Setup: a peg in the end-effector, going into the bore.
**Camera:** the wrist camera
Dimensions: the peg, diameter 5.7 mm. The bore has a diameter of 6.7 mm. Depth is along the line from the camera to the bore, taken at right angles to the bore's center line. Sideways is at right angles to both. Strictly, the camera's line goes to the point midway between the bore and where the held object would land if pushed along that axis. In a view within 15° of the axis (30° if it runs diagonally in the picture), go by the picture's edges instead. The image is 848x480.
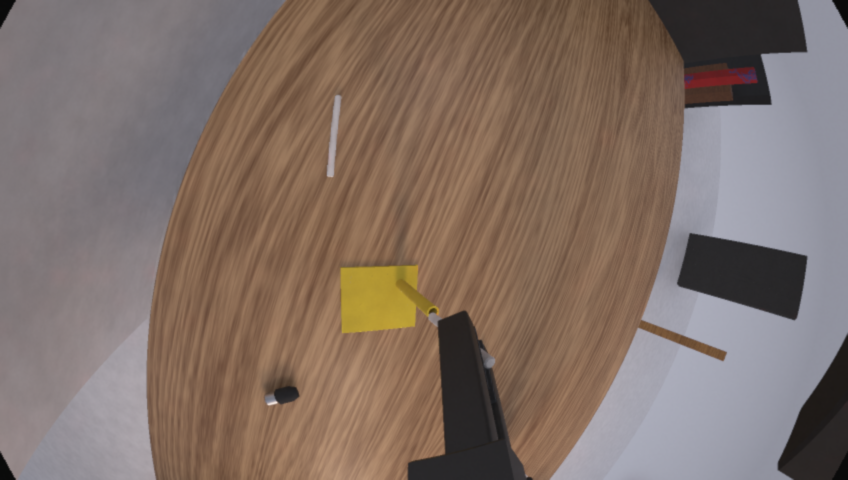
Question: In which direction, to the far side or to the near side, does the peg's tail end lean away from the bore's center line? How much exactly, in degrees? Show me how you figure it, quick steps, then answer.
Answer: Tip at [432, 316]
50 mm back along its center line: [468, 346]
If it were straight, that would be at [473, 353]
The difference has a component of 8.0 px to the near side
At about 1.43 px/mm, that's 8.0 / 1.43 = 5.6 mm
Its tail end leans asin(5.6 / 50) = 6° that way, so its tip points to the far side
Final answer: 6° to the near side
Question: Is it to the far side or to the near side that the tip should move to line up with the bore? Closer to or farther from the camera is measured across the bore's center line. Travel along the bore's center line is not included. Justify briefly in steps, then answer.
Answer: Tip at [432, 316], bore at [433, 312]
Gap along the axis ≈ 19.5 mm
Pushed straight in, it lands at [420, 306]
Its miss has a component of 13.7 px to the near side
Scale that way ≈ 1.2 px/mm
Offset = 13.7 / 1.2 = 11.4 mm
Final answer: far side
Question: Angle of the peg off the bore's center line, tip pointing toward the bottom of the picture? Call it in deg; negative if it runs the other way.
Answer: 1
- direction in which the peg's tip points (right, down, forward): [-0.33, -0.06, 0.94]
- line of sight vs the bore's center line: 34°
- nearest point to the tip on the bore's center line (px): [445, 323]
